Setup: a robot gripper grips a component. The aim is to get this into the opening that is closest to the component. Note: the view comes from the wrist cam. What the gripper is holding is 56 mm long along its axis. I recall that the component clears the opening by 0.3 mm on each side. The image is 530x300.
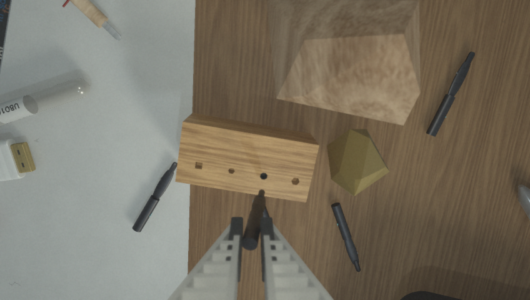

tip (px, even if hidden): (262, 191)
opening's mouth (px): (263, 176)
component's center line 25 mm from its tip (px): (257, 211)
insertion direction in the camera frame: [-0.03, -0.26, 0.97]
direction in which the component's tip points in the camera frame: [0.08, -0.25, 0.96]
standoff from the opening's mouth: 0.0114 m
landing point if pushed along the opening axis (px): (261, 184)
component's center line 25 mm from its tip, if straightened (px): (263, 211)
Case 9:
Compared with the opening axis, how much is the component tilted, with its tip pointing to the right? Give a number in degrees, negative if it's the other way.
6
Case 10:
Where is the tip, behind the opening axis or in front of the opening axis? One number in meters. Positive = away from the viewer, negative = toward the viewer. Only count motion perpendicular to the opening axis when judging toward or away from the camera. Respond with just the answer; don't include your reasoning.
0.0048
